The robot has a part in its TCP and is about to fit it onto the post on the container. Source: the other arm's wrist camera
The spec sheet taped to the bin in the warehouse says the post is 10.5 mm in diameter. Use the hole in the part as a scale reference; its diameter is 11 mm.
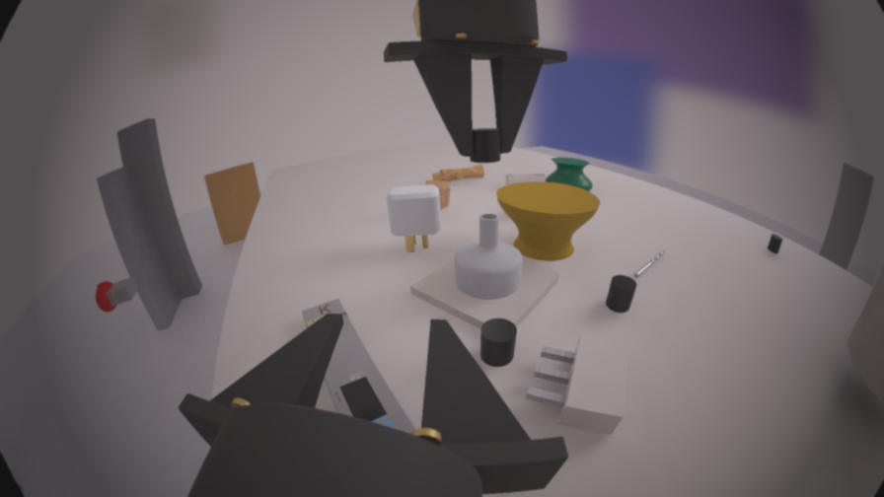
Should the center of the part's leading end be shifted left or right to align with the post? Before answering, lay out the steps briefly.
Bottom at (485, 160), post at (489, 216)
Gap along the axis ≈ 30.0 mm
Pushed straight on, it lands at (485, 216)
Its miss has a component of 3.8 px left
Scale that way ≈ 1.88 px/mm
Offset = 3.8 / 1.88 = 2.0 mm
So: right
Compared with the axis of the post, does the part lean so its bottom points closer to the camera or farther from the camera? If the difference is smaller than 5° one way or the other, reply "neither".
neither
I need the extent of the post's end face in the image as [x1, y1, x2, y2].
[479, 213, 498, 220]
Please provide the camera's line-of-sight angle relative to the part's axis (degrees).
80°
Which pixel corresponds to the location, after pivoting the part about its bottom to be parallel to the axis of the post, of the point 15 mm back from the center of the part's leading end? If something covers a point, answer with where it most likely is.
(484, 131)
